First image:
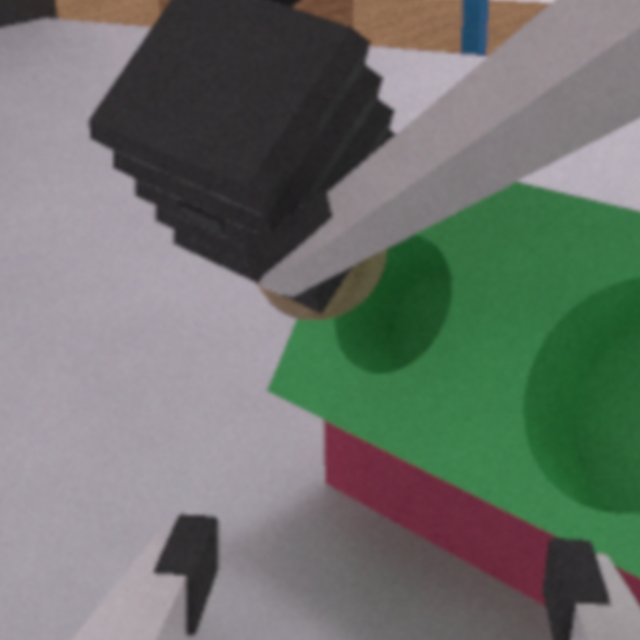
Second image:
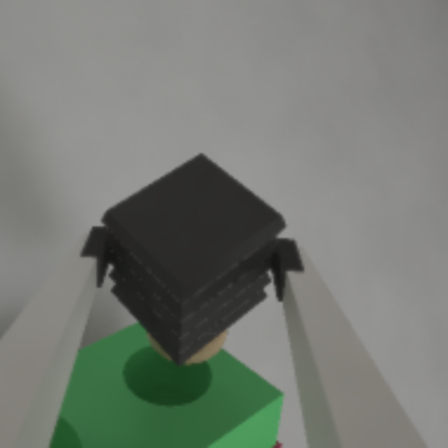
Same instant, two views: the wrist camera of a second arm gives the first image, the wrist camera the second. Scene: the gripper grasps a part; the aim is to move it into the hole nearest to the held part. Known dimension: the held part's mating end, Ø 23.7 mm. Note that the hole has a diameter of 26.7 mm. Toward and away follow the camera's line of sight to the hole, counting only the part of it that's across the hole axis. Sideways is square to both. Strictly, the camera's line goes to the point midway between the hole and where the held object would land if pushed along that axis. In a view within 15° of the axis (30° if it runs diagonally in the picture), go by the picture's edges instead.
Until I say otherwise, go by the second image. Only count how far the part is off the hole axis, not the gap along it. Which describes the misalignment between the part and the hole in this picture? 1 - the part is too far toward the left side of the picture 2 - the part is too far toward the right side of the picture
2

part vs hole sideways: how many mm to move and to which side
4.9 mm, left

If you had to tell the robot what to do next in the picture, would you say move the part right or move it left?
I'd say move it left.

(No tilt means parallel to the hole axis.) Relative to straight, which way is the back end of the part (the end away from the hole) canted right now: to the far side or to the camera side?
Camera side

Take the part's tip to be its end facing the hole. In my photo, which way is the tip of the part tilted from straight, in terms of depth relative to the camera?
Away from the camera

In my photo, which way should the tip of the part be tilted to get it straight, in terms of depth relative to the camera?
Toward the camera

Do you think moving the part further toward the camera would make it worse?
No
